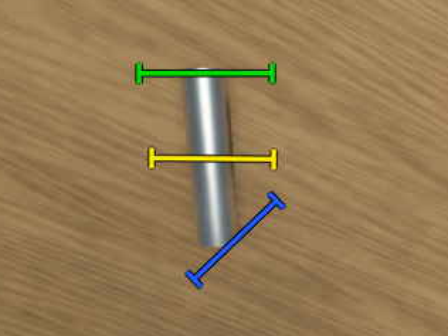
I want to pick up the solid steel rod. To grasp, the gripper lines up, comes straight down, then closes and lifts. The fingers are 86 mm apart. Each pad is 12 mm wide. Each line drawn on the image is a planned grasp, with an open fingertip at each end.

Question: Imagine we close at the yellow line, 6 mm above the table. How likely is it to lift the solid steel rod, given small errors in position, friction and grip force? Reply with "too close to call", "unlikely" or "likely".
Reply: likely
